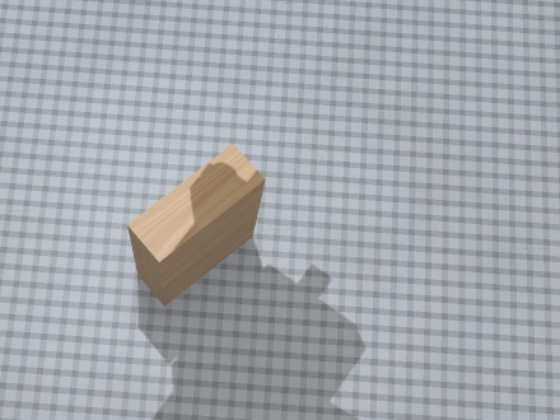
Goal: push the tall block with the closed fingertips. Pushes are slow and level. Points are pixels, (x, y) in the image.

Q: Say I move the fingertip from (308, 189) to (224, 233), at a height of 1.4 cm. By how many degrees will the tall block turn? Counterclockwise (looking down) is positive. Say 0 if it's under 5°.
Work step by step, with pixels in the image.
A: In the image, it goes mostly left.
The center of mass is at (196, 231). Projected to the push's height, it's at (195, 248).
The push's line passes through the center of mass.
Pushing left, through the center of mass, slides it with almost no turn.
Answer: 0
